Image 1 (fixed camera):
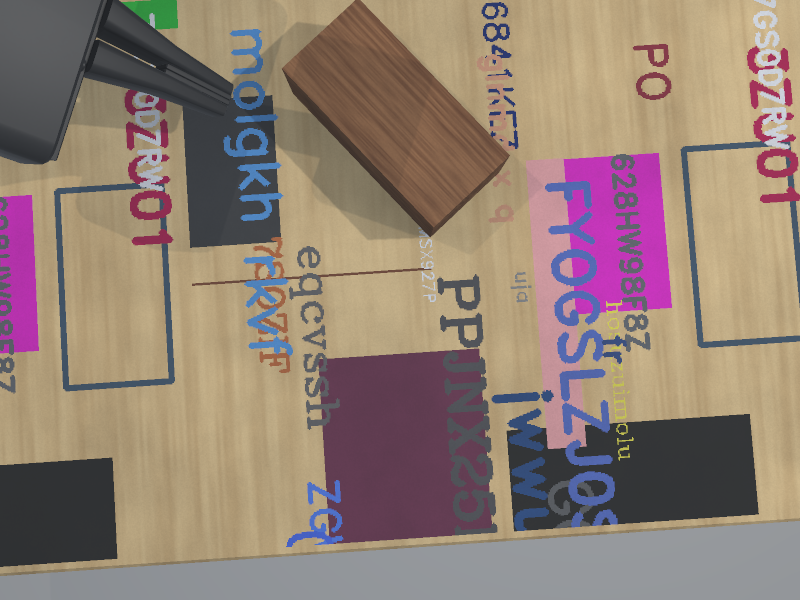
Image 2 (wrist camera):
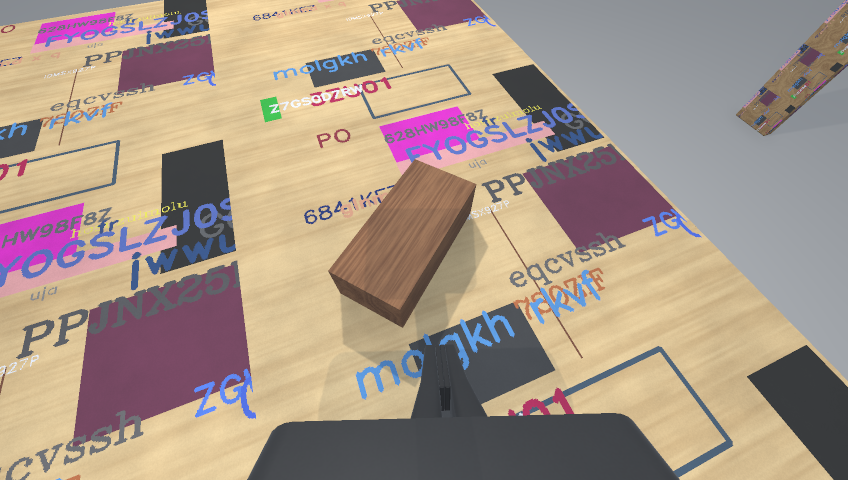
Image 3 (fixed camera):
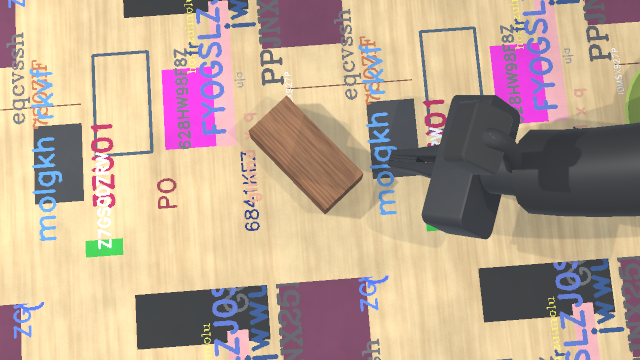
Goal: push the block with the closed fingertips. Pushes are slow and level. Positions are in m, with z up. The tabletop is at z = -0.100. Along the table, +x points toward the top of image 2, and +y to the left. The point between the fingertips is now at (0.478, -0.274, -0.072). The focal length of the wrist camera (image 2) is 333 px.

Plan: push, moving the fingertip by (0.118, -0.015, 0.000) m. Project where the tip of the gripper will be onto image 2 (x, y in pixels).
(457, 181)

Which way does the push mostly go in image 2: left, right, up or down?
up

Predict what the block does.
It slides, and turns counterclockwise by about 15° (seen from above).

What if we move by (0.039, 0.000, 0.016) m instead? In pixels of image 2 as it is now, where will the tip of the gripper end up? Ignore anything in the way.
(439, 274)

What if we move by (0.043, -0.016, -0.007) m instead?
(463, 283)
